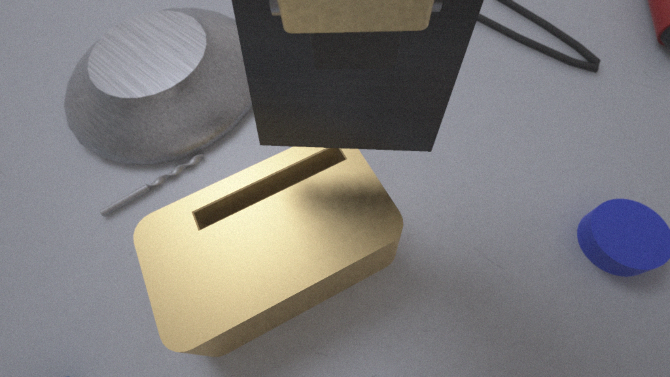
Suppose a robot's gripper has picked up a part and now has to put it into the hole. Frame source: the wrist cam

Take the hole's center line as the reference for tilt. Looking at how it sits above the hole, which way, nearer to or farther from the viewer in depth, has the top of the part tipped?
Away from the viewer
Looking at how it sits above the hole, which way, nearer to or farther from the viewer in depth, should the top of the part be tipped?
Toward the viewer
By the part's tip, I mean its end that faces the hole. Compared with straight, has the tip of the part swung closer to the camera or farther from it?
closer
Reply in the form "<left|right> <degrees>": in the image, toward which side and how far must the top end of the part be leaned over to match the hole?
left 7.5
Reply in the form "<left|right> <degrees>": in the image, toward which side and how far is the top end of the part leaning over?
right 7.5
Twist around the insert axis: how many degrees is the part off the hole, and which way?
28.8°, clockwise
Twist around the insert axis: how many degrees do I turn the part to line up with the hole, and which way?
28.8°, counterclockwise
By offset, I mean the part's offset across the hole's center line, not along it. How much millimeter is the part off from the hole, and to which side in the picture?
30 mm to the right
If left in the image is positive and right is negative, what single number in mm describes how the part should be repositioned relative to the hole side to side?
+30 mm
